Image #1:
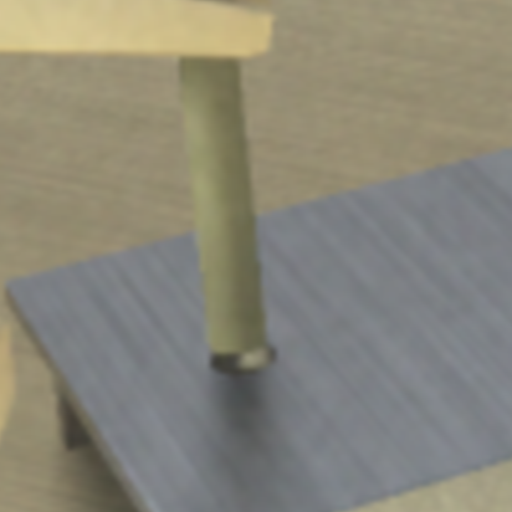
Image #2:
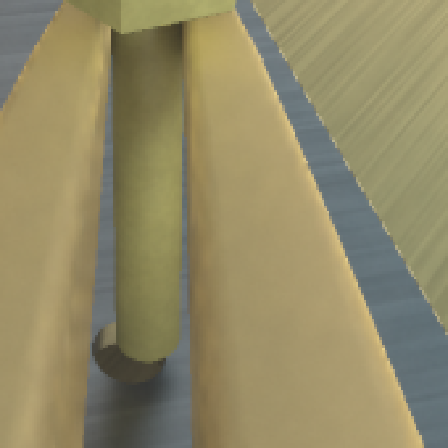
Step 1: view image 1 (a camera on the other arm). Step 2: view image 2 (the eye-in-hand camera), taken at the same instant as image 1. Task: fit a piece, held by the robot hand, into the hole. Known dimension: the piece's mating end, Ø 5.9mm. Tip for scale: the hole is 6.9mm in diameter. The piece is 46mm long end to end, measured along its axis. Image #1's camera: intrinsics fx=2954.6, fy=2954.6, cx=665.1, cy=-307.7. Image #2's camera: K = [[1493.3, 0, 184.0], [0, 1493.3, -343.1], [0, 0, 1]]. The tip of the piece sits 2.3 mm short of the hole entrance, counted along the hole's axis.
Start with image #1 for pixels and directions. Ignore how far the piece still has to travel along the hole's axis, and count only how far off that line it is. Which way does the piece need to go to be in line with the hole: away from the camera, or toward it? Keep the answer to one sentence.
It needs to go away from the camera.
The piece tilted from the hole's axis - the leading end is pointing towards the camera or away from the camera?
towards
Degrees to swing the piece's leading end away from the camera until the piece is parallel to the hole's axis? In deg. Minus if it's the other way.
7.4
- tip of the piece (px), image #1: (238, 345)
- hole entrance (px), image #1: (243, 357)
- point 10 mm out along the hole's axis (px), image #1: (234, 269)
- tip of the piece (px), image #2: (148, 336)
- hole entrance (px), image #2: (129, 351)
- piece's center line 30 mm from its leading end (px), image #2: (147, 73)
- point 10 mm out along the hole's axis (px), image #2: (143, 269)
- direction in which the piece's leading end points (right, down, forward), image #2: [-0.01, 0.91, 0.41]
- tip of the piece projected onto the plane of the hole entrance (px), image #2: (144, 354)
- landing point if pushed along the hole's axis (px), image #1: (240, 365)
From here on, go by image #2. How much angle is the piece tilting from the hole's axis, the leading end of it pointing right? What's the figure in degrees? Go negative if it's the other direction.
7.3
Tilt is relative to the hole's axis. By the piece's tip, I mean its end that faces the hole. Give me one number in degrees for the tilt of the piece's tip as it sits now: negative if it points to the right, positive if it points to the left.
-7.3°
